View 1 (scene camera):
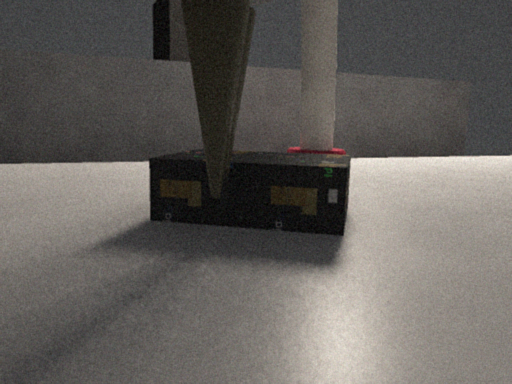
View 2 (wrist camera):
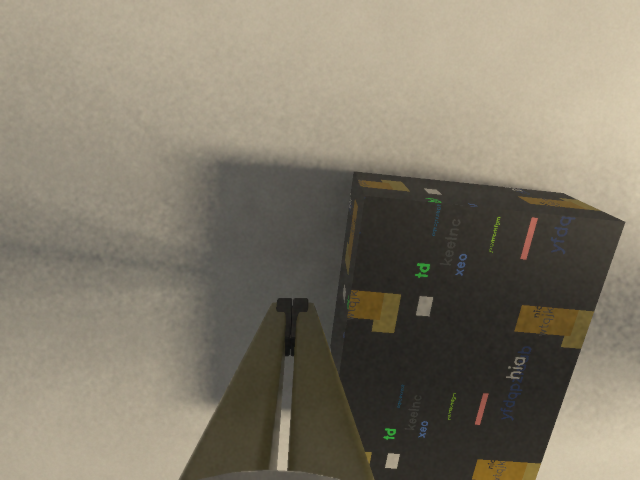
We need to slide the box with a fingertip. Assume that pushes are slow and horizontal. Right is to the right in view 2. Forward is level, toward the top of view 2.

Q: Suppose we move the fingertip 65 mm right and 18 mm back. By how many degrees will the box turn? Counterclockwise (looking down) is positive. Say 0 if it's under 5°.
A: 0
